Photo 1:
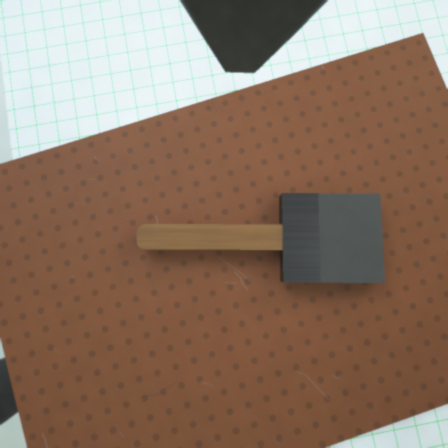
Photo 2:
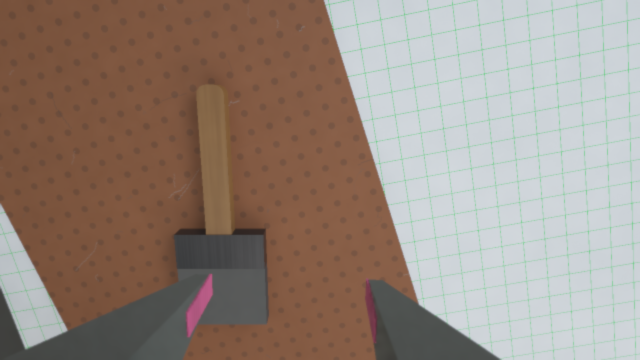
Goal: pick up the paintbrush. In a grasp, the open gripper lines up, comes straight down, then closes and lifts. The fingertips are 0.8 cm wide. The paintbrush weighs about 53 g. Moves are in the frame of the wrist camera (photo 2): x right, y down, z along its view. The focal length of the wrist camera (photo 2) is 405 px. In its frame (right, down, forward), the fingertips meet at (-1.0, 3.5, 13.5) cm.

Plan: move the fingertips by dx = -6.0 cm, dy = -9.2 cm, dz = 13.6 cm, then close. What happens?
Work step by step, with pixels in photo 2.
Open fingertips: (177, 94) and (253, 96)
Their height above the table: 0.6 cm
Way in: clear.
The fingers overlap it by 0.6 cm from their tips.
Width at the pads: 1.7 cm
Once gripped, the pads press on it head-on.
Weight: about 53 g
Center of mass: (221, 239), 10.2 cm horizontally from the middle of where it's gripped
The pads can hold that.
Answer: It's held firmly, and lifts cleanly.

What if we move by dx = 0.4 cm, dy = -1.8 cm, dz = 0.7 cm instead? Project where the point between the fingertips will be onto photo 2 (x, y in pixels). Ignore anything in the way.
(302, 230)

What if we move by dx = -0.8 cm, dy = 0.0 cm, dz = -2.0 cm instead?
(253, 304)

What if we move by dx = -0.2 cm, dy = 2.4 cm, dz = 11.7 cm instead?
(300, 275)

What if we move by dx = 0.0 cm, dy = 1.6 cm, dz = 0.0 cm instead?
(288, 334)

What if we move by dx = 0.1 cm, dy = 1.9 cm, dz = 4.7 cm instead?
(298, 302)

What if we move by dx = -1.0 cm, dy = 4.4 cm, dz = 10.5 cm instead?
(285, 314)

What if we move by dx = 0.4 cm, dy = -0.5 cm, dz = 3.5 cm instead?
(305, 252)
